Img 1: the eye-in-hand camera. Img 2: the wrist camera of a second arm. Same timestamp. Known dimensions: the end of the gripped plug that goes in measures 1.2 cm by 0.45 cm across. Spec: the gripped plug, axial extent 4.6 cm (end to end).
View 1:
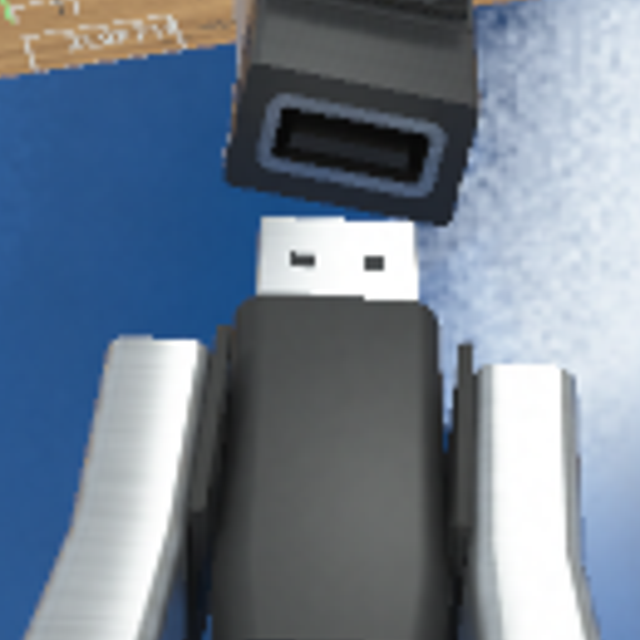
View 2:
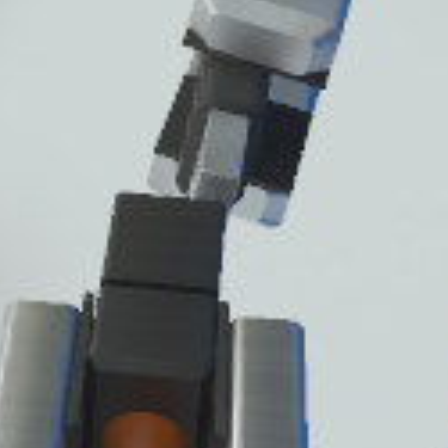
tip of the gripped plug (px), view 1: (337, 242)
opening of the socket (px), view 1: (351, 146)
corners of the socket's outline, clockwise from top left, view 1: (282, 105), (432, 135), (419, 185), (270, 156)
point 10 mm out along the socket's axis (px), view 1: (348, 210)
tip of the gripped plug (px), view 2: (207, 218)
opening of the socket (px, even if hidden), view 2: (165, 267)
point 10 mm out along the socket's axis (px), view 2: (173, 206)
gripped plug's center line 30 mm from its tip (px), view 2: (234, 69)
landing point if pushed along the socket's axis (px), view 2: (202, 270)
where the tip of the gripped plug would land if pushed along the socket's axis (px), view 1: (340, 186)

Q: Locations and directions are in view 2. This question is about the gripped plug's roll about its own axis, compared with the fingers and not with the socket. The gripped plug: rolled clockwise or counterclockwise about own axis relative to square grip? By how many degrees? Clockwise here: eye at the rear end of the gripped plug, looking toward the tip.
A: 0°

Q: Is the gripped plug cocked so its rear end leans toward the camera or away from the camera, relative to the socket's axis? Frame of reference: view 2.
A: away

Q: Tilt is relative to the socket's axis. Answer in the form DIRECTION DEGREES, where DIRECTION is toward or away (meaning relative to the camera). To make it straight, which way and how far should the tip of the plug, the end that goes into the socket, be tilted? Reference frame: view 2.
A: away 2

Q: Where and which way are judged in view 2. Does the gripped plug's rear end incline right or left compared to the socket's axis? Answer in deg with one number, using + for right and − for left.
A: 3

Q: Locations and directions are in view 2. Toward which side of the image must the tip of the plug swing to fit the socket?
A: Right

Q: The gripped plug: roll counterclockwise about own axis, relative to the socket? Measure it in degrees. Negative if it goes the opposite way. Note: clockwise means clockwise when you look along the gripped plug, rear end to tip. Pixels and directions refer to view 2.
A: 8

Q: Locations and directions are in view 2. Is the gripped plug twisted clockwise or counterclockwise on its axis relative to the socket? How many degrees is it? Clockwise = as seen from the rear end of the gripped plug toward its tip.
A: counterclockwise, 8°
